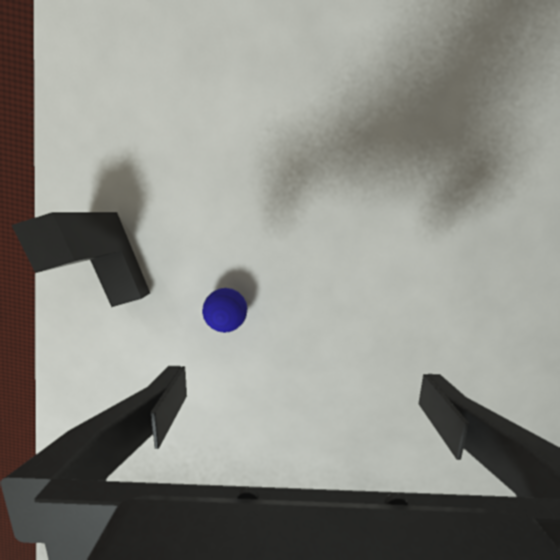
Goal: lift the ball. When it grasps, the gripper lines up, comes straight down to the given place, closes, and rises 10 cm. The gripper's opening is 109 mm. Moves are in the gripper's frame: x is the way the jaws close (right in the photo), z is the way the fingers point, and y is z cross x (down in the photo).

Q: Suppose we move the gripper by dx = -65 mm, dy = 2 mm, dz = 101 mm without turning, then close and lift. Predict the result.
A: It's held firmly, and lifts cleanly.
